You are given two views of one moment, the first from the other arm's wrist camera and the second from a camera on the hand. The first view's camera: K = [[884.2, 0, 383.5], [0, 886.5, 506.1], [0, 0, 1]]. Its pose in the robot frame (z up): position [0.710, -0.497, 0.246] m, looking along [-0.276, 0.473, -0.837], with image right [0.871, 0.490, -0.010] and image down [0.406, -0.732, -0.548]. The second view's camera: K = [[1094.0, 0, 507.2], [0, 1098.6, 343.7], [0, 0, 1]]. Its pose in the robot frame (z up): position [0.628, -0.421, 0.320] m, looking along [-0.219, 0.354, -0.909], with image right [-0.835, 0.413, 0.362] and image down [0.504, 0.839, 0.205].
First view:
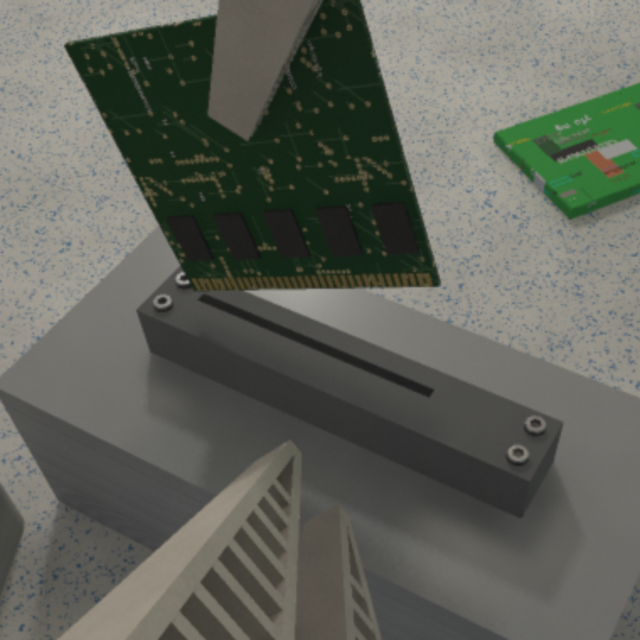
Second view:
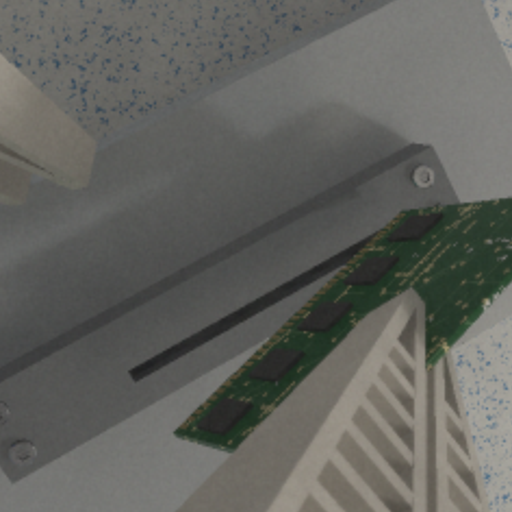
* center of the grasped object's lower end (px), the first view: [309, 287]
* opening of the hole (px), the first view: [311, 343]
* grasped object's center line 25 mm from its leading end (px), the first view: [271, 197]
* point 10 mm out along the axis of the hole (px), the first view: [308, 315]
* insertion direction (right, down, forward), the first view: [0.01, 0.55, 0.84]
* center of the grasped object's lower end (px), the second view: [296, 317]
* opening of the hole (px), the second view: [275, 295]
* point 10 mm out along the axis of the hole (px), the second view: [283, 303]
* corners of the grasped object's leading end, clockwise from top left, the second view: [177, 427], [396, 214], [400, 220], [182, 433]
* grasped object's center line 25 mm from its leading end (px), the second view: [353, 319]
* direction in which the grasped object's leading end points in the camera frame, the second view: [-0.60, -0.03, 0.80]
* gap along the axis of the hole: 17.4 mm
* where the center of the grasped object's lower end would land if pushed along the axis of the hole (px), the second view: [281, 303]
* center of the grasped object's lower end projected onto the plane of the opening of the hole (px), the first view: [314, 337]
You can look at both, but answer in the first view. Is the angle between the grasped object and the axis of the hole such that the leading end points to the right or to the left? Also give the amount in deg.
15 degrees right
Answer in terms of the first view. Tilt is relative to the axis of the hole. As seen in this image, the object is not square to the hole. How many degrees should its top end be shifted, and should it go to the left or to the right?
15 degrees, to the right
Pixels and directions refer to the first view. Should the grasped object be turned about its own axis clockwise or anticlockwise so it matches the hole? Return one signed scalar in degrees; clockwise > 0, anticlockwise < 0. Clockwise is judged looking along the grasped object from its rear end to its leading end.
10
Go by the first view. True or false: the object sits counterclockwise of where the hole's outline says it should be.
True.
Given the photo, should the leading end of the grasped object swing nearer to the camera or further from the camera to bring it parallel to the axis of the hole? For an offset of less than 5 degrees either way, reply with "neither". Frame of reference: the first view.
further
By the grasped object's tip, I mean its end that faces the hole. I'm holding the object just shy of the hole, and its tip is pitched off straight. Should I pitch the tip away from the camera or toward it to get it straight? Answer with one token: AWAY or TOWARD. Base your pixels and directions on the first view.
AWAY
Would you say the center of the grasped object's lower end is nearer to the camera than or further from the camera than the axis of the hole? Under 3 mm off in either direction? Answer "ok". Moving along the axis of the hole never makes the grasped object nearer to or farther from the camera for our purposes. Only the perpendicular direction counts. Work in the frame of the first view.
ok
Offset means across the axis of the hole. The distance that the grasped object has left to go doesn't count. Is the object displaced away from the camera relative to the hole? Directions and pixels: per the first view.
Yes
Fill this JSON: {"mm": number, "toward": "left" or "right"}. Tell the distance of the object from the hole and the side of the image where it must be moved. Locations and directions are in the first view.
{"mm": 1.0, "toward": "left"}
